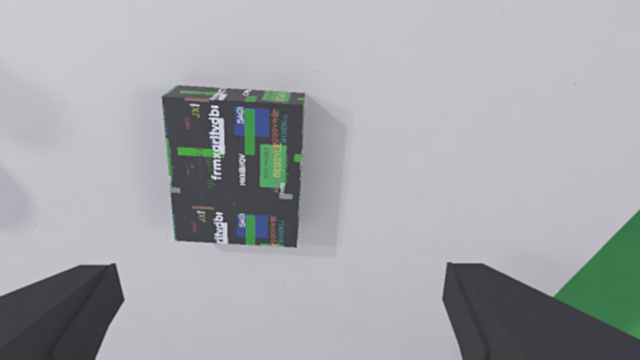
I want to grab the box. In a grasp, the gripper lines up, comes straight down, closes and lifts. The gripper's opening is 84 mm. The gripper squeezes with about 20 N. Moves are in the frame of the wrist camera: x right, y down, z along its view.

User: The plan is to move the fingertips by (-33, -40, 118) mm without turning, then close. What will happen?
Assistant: It's held firmly, and lifts cleanly.
